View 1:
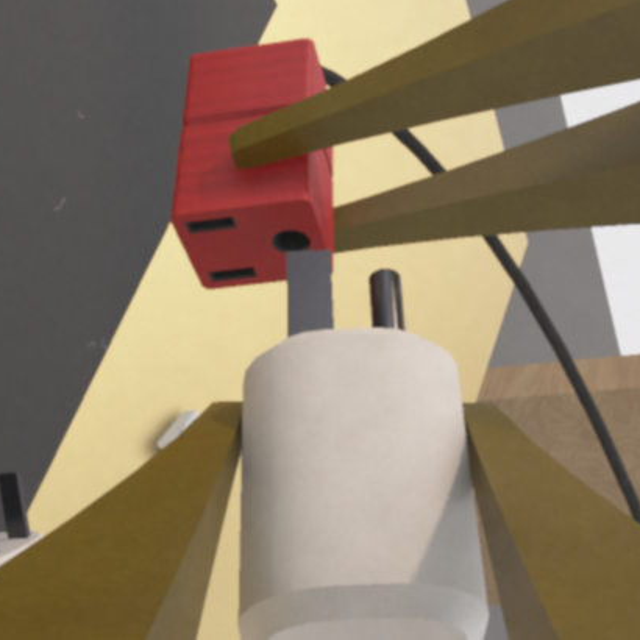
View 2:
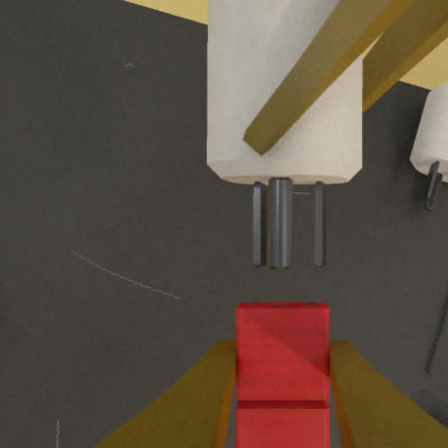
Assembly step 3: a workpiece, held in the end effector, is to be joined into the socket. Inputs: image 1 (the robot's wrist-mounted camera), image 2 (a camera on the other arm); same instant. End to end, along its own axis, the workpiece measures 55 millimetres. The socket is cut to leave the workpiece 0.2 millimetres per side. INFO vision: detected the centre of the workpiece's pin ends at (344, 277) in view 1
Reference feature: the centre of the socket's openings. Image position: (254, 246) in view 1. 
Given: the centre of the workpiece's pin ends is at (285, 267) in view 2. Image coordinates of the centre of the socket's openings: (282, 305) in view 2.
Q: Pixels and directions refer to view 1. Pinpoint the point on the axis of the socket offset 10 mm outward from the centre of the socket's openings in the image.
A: (251, 299)
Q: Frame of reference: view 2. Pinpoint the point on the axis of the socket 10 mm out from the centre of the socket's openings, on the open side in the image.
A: (282, 259)
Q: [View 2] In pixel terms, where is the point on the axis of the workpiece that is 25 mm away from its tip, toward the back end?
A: (286, 142)
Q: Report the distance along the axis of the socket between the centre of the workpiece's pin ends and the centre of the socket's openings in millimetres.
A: 8.3 mm
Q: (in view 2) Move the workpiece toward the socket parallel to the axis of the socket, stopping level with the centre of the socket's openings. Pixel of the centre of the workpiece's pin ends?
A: (285, 309)
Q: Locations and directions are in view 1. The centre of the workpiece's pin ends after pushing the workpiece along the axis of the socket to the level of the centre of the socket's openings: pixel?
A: (344, 233)
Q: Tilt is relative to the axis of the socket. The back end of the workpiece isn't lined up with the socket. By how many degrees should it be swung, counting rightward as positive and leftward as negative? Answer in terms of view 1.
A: -2.0°
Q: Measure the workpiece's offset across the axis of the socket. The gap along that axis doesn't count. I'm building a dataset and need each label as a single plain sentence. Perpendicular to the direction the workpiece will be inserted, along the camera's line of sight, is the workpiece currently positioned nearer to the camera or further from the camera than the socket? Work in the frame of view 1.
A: It is positioned nearer to the camera.
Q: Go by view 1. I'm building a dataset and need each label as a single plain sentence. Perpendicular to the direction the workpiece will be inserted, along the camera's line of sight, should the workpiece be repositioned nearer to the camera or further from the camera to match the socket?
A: It should be repositioned further from the camera.
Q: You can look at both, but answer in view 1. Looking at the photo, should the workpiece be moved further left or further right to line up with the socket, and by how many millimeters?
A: Further left, 13.8 mm
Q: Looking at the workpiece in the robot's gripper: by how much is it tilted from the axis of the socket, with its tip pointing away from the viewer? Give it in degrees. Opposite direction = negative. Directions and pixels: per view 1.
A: 0.7
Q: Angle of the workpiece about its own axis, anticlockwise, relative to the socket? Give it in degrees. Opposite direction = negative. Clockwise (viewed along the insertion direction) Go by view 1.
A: -10.3
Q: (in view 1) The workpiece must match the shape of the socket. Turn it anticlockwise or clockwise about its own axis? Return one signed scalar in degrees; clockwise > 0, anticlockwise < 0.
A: -10.3
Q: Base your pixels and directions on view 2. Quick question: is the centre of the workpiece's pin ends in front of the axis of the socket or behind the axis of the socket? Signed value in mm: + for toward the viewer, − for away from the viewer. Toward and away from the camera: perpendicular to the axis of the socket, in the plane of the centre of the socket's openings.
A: 14.3
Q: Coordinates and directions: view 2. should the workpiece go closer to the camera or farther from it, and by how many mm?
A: farther from the camera, 14.3 mm
